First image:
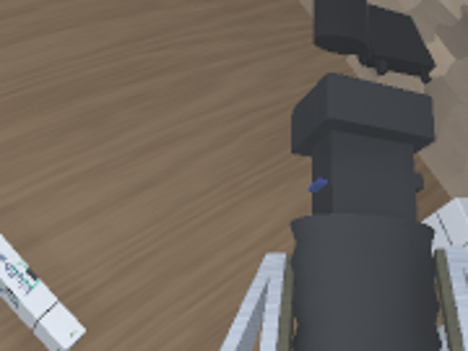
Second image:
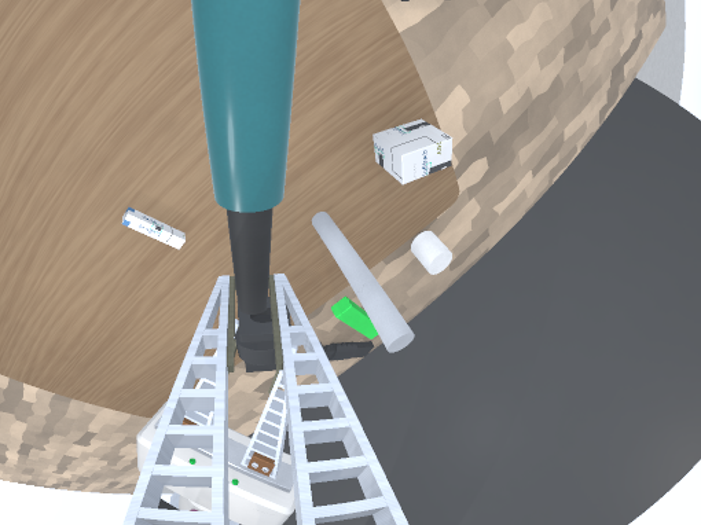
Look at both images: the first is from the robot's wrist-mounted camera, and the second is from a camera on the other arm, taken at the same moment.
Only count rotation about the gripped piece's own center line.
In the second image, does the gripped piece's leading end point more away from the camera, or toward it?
Toward
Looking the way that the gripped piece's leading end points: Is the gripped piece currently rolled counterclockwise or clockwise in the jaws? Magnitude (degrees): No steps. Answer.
29° clockwise
